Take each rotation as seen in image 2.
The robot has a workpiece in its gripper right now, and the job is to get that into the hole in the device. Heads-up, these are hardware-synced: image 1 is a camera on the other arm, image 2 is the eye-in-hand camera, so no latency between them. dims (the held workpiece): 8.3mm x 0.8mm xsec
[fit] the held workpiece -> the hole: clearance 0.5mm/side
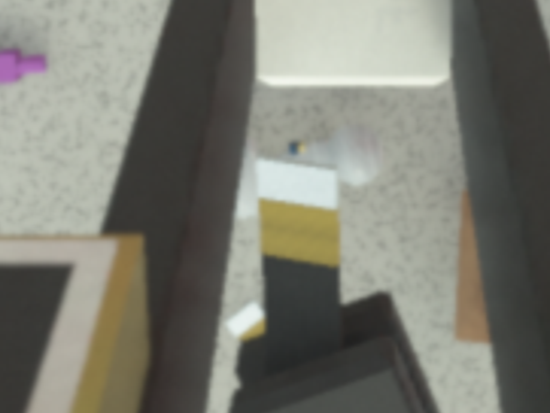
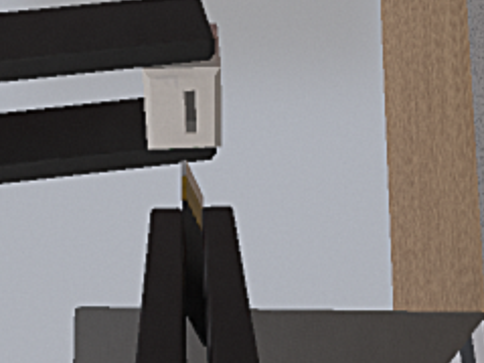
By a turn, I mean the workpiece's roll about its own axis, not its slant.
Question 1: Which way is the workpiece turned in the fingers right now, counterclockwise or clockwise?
Counterclockwise

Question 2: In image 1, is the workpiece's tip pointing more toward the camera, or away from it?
Toward
